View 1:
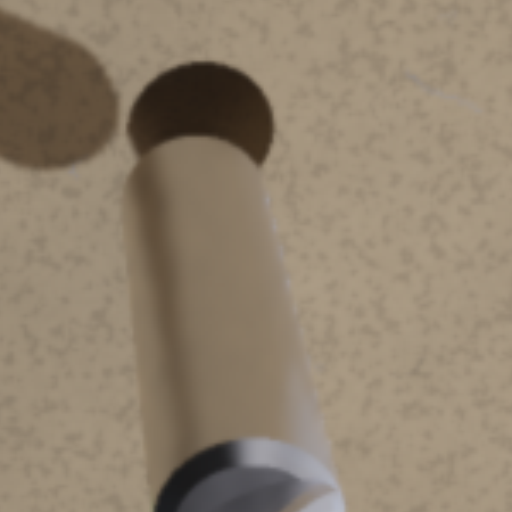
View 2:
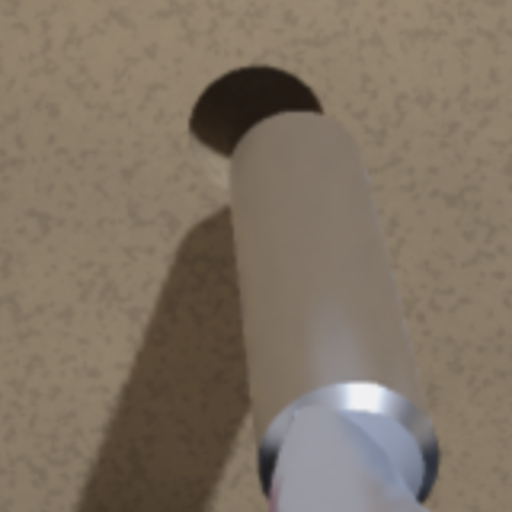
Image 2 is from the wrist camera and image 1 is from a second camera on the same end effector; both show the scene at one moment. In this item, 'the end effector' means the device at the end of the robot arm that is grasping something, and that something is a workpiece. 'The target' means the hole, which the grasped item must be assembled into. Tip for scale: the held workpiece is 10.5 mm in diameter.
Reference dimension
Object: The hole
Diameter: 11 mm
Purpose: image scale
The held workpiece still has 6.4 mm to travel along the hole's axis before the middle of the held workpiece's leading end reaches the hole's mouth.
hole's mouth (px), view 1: (200, 131)
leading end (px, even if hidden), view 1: (193, 198)
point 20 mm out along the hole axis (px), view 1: (228, 241)
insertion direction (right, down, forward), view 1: [-0.01, -0.44, 0.90]
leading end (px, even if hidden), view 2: (296, 170)
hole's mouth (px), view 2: (257, 131)
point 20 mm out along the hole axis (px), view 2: (268, 231)
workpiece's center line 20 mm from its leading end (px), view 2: (316, 284)
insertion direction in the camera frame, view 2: [0.00, -0.42, 0.91]
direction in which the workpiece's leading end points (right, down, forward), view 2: [-0.01, -0.44, 0.90]
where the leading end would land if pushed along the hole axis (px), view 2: (291, 140)
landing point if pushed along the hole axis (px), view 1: (185, 164)
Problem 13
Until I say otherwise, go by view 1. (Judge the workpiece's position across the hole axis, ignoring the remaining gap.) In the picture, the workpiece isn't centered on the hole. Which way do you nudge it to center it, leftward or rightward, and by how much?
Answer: Rightward, 1.6 mm
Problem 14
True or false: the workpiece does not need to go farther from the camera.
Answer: True
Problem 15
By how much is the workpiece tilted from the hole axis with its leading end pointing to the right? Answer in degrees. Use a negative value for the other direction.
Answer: 1
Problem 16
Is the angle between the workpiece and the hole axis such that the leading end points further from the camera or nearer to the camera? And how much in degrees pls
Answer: 0°
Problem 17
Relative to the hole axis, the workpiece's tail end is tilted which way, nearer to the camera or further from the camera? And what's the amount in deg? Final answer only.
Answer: 0°
